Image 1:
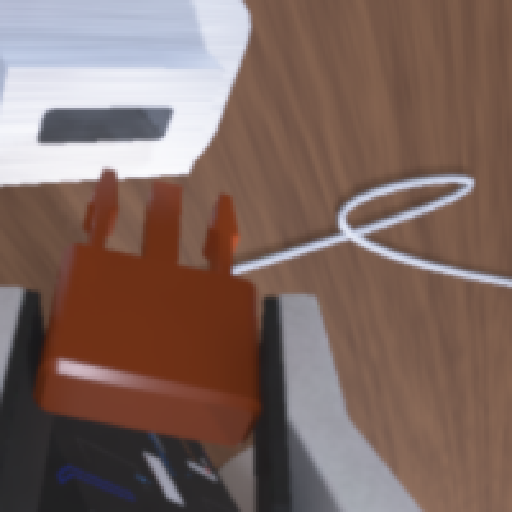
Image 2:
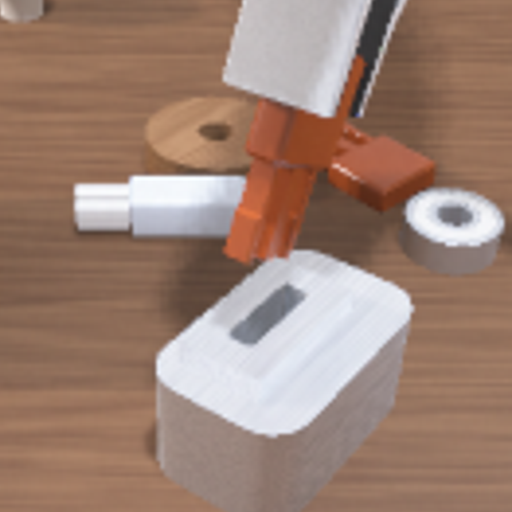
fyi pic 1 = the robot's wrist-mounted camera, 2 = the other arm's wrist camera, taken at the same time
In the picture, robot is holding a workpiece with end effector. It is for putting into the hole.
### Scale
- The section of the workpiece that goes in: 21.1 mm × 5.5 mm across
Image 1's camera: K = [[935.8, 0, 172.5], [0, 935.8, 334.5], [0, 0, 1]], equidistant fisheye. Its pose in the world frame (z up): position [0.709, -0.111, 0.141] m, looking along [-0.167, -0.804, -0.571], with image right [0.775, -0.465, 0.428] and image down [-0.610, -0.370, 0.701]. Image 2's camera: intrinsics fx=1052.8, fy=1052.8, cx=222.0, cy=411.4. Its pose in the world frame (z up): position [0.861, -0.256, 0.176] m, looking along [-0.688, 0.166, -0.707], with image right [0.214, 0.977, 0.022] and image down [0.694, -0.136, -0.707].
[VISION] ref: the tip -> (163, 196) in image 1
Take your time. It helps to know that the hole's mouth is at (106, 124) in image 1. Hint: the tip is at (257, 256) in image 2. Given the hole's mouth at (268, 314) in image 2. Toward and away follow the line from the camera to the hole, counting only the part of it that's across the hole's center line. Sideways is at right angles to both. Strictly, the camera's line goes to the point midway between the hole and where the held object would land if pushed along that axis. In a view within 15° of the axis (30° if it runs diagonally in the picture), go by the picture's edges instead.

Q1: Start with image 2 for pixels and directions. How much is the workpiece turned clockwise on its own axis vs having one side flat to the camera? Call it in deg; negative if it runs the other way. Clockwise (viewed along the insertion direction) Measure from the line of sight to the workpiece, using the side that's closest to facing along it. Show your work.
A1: Across its tip, its midline runs from (245, 251) to (268, 261)
Square to the camera, that would run from (244, 252) to (270, 260)
So it's rolled about 25° clockwise
Final answer: +25
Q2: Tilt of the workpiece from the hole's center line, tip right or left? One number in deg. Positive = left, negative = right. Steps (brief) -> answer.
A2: Tip at (257, 256)
20 mm back along its center line: (288, 158)
If it were straight, that would be at (262, 168)
The difference has a component of 26.3 px right
At about 5.3 px/mm, that's 26.3 / 5.3 = 5.0 mm
Its tail end leans asin(5.0 / 20) = 14° that way, so its tip points left
Final answer: +14
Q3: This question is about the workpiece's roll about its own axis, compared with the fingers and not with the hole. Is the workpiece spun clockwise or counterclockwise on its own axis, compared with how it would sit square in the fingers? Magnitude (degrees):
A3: clockwise, 14 deg
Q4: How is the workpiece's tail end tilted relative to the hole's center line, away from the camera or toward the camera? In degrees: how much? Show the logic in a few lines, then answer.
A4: If it were straight, the workpiece would be seen about 54° from end-on
It's seen about 79° from end-on
Its tail end leans 79 - 54 = 25° away from the camera, so its tip points toward the camera
Final answer: away, 25 deg
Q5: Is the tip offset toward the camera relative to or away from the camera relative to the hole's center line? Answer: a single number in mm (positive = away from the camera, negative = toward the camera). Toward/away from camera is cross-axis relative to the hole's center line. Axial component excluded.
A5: -1.4
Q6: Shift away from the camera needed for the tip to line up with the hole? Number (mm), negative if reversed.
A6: +1.4
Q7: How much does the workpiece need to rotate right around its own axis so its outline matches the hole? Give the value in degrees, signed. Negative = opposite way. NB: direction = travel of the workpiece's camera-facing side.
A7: -2
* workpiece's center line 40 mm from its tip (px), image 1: (147, 401)
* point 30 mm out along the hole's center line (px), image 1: (194, 251)
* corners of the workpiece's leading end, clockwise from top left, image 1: (103, 166), (232, 195), (222, 225), (95, 197)
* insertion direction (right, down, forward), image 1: [-0.43, -0.70, 0.57]
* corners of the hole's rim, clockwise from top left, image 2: (225, 335), (285, 282), (310, 294), (251, 348)
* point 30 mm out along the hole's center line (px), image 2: (277, 192)
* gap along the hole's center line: 15.8 mm
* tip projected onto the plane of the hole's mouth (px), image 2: (253, 317)
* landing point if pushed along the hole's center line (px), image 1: (120, 134)
